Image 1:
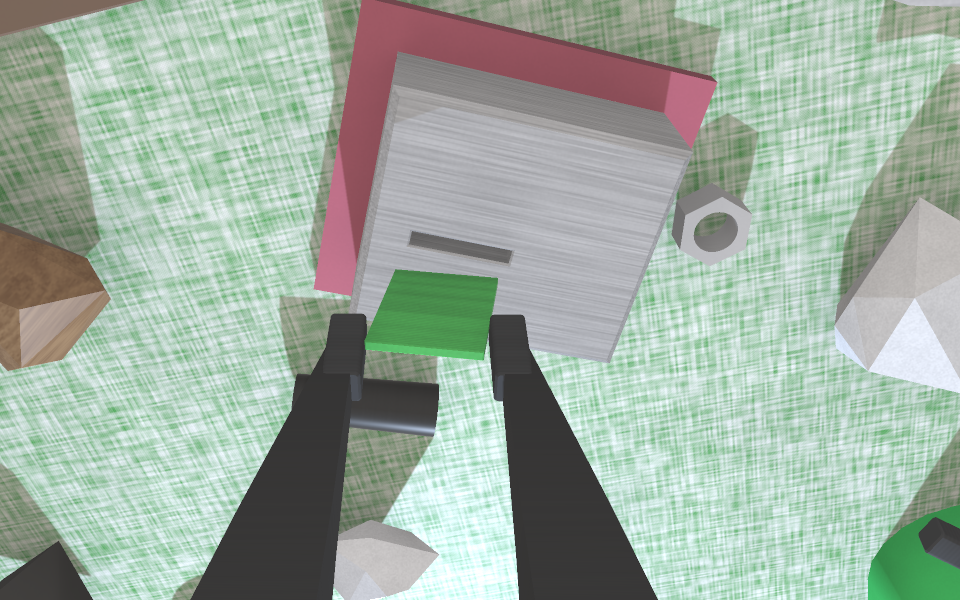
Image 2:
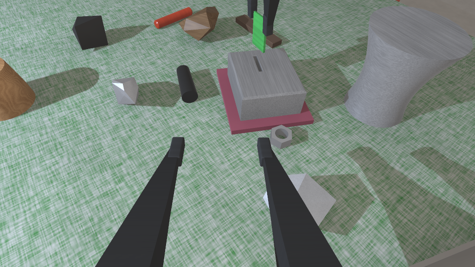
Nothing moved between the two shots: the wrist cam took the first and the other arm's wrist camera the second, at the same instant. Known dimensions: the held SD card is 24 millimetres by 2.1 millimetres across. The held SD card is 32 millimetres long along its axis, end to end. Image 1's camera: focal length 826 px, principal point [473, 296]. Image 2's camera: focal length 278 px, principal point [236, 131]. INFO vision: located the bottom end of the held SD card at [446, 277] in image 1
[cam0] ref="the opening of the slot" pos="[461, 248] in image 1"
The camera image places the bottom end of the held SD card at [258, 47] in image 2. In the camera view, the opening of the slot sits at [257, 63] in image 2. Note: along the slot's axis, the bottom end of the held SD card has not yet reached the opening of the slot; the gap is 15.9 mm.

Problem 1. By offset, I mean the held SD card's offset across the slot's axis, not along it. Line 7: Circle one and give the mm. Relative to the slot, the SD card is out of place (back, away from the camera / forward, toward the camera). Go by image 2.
Back, away from the camera, 4 mm
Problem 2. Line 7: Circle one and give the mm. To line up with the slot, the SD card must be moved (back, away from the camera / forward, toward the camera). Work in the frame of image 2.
Forward, toward the camera, 4 mm
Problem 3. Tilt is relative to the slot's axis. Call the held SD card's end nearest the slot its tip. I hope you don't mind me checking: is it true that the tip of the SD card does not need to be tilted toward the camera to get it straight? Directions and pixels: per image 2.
Yes
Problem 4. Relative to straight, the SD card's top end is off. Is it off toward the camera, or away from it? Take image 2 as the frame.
away
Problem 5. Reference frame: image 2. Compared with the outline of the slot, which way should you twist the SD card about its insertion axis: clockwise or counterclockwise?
Twist it clockwise.
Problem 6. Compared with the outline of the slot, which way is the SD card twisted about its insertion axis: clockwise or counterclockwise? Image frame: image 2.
It's twisted counterclockwise.
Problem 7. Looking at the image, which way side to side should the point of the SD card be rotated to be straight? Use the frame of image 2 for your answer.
Left
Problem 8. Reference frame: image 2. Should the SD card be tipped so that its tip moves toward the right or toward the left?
Its tip should move toward the left.
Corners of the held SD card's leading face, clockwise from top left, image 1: [395, 268], [498, 277], [497, 285], [395, 276]
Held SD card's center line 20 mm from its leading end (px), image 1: [433, 320]
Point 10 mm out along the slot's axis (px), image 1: [462, 267]
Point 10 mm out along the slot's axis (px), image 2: [258, 55]
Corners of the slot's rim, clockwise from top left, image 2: [253, 55], [256, 55], [262, 70], [259, 71]
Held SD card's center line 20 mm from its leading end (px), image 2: [259, 27]
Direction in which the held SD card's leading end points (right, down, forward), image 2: [0.00, 0.74, 0.67]
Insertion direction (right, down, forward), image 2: [-0.04, 0.63, 0.78]
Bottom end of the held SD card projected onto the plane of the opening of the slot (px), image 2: [256, 60]
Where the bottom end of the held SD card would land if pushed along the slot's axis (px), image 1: [445, 245]
